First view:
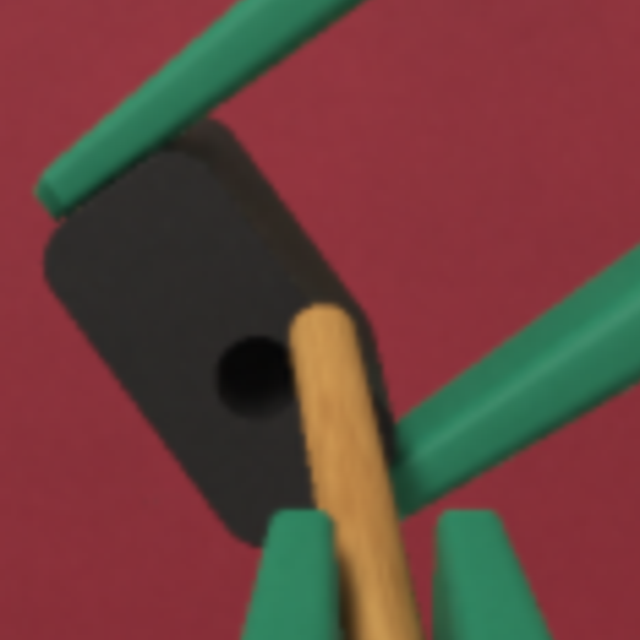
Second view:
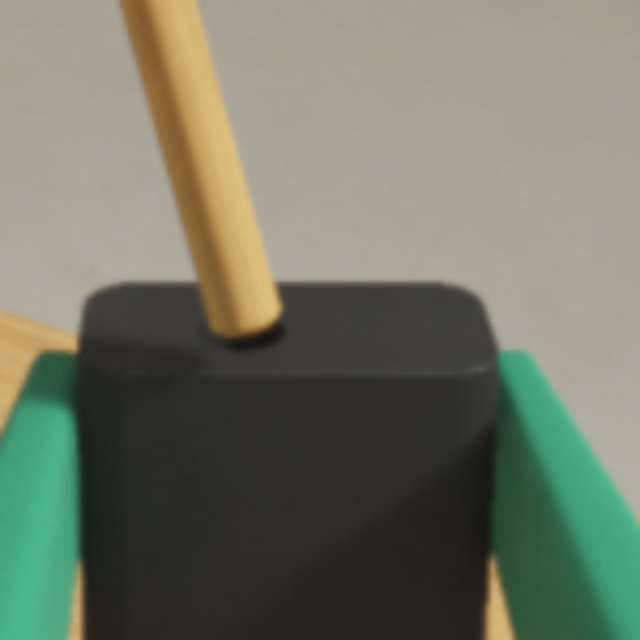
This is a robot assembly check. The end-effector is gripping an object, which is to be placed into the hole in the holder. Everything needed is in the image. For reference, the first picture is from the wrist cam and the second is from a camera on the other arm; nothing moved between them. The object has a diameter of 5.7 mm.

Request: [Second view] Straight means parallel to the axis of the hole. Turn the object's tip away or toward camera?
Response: away
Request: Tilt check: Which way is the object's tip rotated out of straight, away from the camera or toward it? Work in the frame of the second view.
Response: The tip is rotated 6° toward the camera.
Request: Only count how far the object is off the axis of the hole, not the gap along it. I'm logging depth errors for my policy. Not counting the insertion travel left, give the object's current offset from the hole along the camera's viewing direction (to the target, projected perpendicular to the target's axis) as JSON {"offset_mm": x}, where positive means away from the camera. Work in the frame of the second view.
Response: {"offset_mm": -7.3}
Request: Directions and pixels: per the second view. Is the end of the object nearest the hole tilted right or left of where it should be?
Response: right
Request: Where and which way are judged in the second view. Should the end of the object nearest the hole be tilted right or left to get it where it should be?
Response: left
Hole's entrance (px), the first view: [257, 378]
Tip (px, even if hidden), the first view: [322, 333]
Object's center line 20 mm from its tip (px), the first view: [342, 437]
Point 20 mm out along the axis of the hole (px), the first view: [253, 419]
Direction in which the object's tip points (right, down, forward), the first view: [-0.09, -0.27, 0.96]
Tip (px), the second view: [247, 324]
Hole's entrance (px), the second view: [240, 330]
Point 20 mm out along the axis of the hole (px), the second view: [241, 106]
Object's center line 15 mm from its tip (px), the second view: [197, 148]
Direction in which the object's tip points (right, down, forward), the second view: [0.26, 0.96, 0.14]
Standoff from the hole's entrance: 4.1 mm
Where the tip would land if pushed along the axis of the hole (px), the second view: [246, 371]
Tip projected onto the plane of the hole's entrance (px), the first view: [321, 326]
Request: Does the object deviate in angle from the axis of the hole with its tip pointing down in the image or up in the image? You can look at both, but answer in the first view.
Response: Up
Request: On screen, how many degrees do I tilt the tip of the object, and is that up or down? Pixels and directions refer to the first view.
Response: 16°, down
